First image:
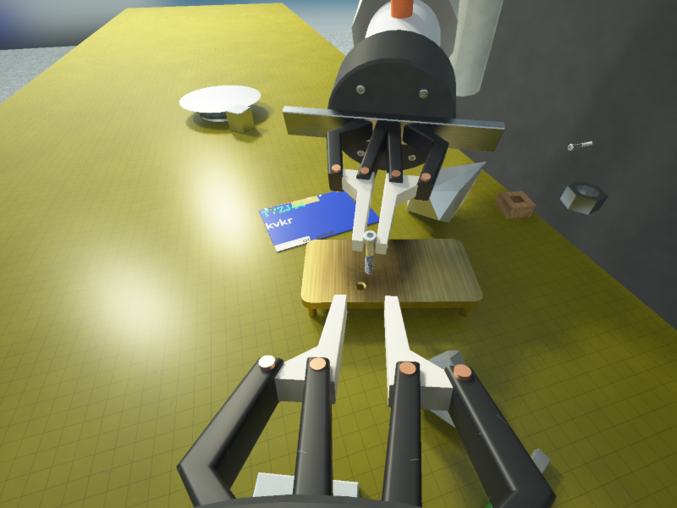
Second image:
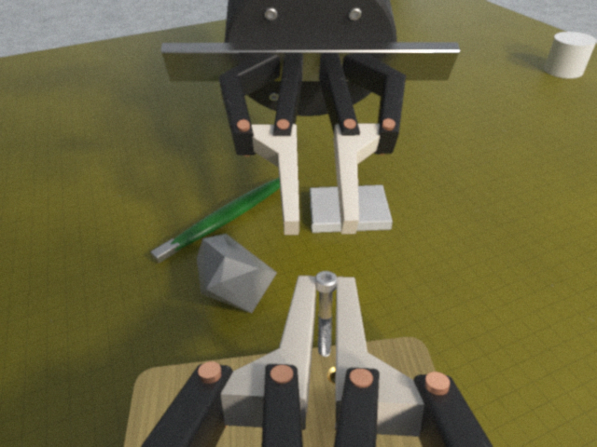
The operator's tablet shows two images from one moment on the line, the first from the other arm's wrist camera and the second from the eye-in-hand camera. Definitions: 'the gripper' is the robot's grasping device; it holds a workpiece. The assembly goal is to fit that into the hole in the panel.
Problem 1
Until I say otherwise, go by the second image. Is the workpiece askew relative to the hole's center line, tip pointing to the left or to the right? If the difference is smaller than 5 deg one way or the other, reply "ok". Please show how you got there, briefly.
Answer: Tip at [324, 352]
30 mm back along its center line: [326, 278]
If it were straight, that would be at [324, 291]
The difference has a component of 1.0 px to the right
At about 3.64 px/mm, that's 1.0 / 3.64 = 0.3 mm
Its top leans asin(0.3 / 30) = 1° that way, so its tip points to the left
Answer: ok
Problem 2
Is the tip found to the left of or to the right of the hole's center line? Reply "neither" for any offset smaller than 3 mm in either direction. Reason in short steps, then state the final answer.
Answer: Tip at [324, 352], hole at [336, 375]
Gap along the axis ≈ 13.5 mm
Pushed straight in, it lands at [324, 373]
Its miss has a component of 12.3 px to the left
Scale that way ≈ 2.99 px/mm
Offset = 12.3 / 2.99 = 4.1 mm
Answer: left
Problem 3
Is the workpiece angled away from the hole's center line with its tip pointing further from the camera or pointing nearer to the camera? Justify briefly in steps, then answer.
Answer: Tip at [324, 352]
30 mm back along its center line: [326, 278]
If it were straight, that would be at [324, 291]
The difference has a component of 15.0 px further from the camera
At about 2.81 px/mm, that's 15.0 / 2.81 = 5.3 mm
Its top leans asin(5.3 / 30) = 10° that way, so its tip points nearer to the camera
Answer: nearer
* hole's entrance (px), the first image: [360, 285]
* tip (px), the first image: [368, 271]
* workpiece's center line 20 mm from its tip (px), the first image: [369, 248]
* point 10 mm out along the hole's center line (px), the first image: [361, 274]
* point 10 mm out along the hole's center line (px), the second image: [337, 359]
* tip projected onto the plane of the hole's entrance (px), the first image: [367, 287]
